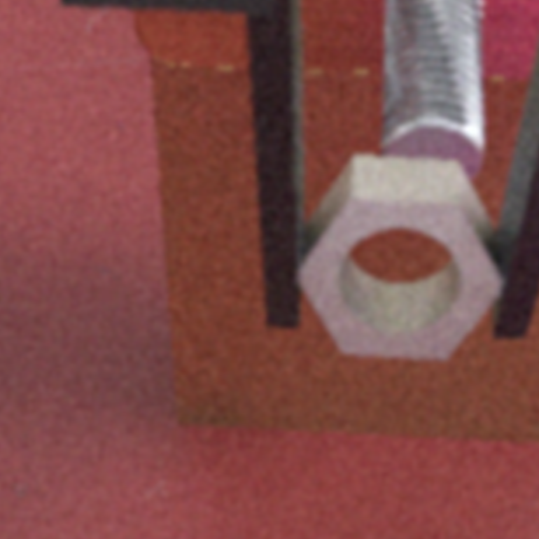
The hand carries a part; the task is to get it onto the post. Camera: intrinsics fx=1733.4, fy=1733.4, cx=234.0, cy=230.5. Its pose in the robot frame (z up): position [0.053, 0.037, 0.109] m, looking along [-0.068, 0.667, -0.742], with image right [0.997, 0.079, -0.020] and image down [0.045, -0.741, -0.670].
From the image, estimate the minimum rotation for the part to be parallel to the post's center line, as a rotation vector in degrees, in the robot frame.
[19, 0, 1]

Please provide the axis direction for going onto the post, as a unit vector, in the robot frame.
[0.00, 1.00, 0.00]

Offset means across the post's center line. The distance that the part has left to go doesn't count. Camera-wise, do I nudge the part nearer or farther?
nearer

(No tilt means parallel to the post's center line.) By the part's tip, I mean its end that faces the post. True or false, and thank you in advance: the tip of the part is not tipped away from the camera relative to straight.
False

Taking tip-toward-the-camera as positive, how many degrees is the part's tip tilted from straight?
-19 degrees

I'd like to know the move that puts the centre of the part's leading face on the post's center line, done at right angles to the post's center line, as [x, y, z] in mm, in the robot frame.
[2.8, 0.0, 1.2]

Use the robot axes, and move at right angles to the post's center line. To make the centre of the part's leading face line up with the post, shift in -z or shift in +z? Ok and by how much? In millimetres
+z, 1.2 mm
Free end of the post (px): [432, 159]
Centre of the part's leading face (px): [400, 234]
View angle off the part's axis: 29 deg
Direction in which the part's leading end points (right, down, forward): [0.10, -0.48, 0.87]
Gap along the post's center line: 8.7 mm
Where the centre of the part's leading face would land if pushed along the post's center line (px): [402, 166]
